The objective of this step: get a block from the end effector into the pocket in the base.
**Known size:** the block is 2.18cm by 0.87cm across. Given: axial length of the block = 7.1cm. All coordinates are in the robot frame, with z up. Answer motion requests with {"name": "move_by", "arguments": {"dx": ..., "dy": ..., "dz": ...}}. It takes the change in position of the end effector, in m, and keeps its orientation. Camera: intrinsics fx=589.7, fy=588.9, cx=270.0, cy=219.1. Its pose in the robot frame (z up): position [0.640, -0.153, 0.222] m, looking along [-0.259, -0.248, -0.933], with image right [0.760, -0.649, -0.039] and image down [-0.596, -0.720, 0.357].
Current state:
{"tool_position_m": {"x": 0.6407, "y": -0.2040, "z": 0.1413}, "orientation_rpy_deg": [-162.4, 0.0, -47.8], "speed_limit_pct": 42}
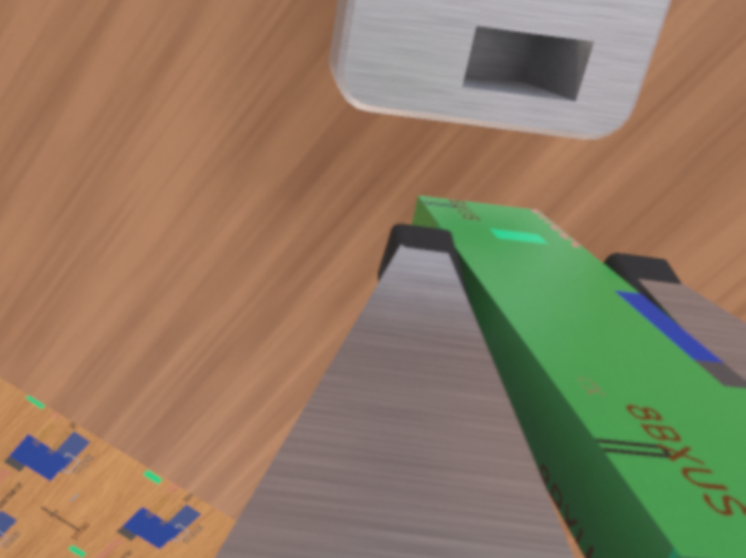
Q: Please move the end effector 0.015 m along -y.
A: {"name": "move_by", "arguments": {"dx": 0.0000, "dy": -0.0150, "dz": 0.0000}}

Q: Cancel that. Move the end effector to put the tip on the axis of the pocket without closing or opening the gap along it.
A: {"name": "move_by", "arguments": {"dx": 0.0311, "dy": 0.0048, "dz": 0.0000}}
